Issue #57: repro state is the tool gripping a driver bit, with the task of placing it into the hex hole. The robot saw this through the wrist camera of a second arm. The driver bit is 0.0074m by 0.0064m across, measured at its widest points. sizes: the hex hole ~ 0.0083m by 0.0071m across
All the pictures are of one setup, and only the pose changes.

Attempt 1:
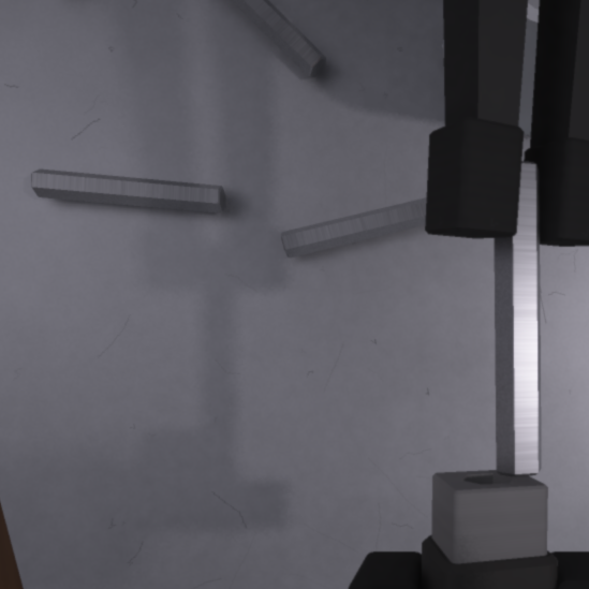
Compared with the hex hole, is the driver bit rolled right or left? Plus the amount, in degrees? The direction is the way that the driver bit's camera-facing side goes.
left, 1 deg
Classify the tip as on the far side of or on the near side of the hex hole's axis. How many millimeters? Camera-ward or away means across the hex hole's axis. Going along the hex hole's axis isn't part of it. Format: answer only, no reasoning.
far side, 4 mm
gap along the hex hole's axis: 0 mm

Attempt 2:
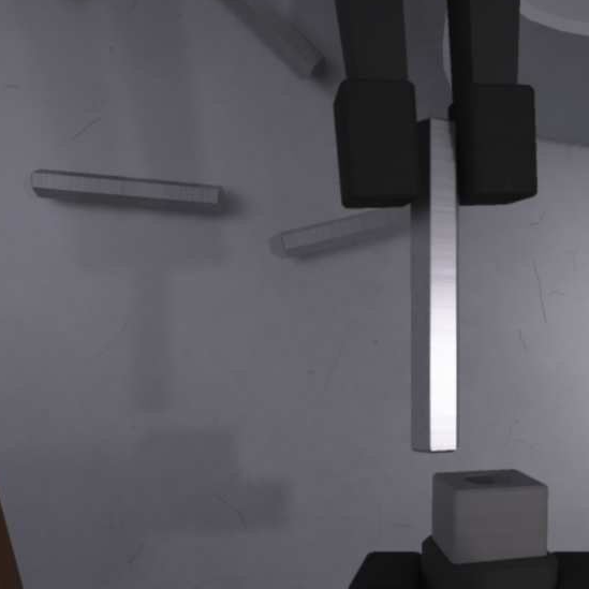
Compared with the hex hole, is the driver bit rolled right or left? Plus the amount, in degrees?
right, 7 deg
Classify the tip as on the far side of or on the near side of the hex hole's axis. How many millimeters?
near side, 2 mm
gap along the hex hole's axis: 4 mm

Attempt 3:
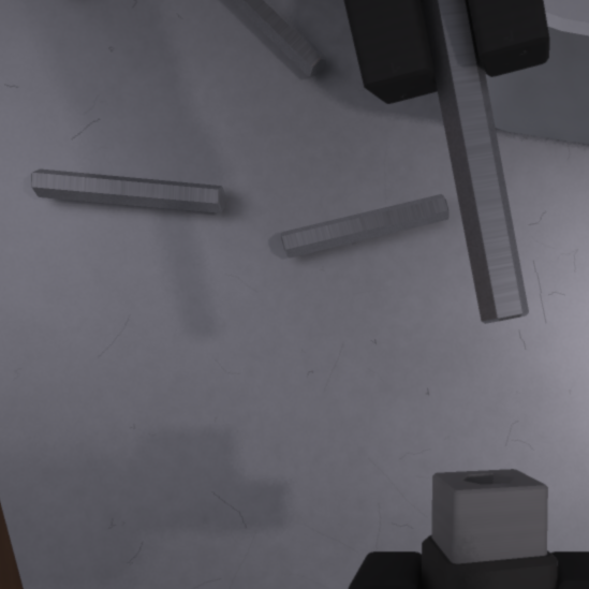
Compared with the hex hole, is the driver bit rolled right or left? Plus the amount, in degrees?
left, 8 deg
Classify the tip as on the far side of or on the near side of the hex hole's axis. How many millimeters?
far side, 1 mm
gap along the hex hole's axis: 23 mm

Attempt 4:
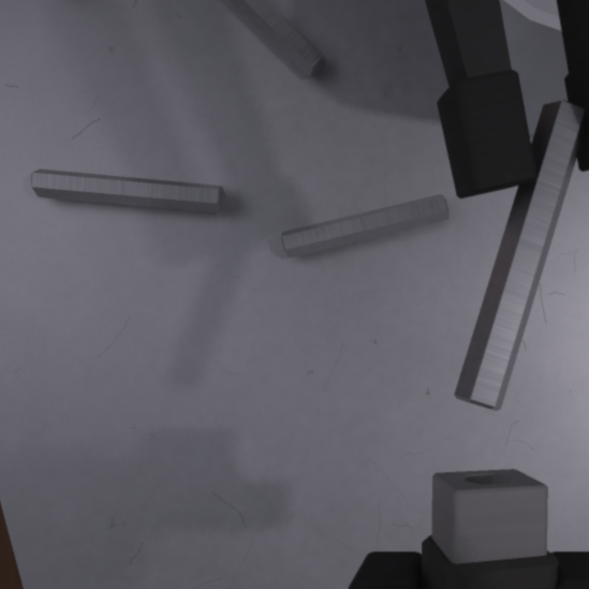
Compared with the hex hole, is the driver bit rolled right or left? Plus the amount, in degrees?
left, 5 deg
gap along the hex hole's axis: 11 mm

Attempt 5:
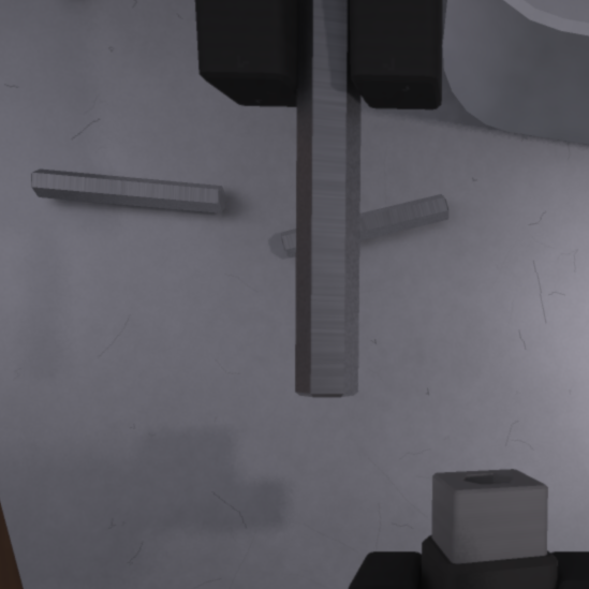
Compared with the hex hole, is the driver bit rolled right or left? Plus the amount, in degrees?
left, 3 deg
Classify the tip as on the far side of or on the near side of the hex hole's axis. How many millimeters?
near side, 14 mm
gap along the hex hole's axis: 13 mm

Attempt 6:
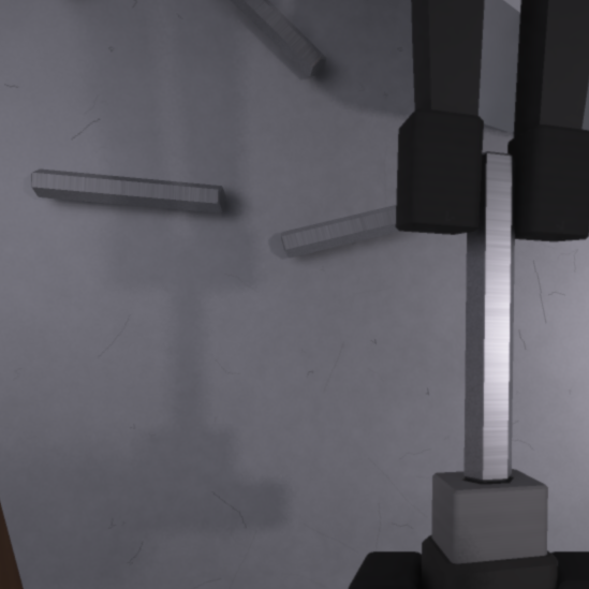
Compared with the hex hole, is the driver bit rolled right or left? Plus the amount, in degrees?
0 deg
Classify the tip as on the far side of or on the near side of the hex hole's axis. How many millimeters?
0 mm
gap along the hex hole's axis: 0 mm

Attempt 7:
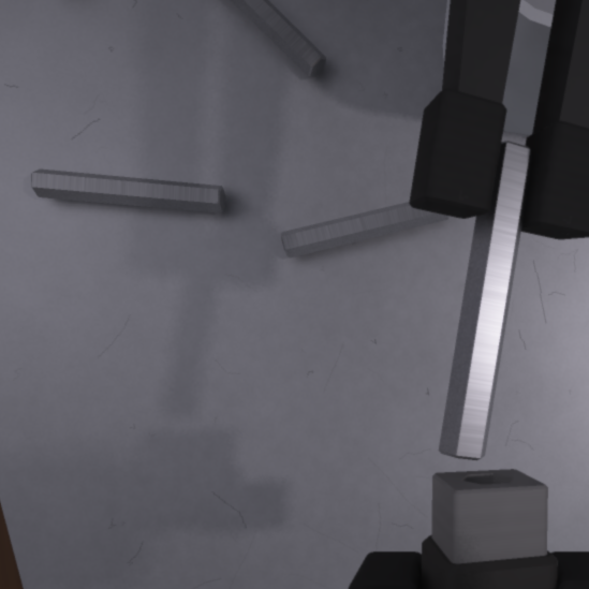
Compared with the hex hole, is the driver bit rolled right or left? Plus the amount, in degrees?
right, 1 deg
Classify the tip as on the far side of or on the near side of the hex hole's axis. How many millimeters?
far side, 1 mm
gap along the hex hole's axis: 3 mm
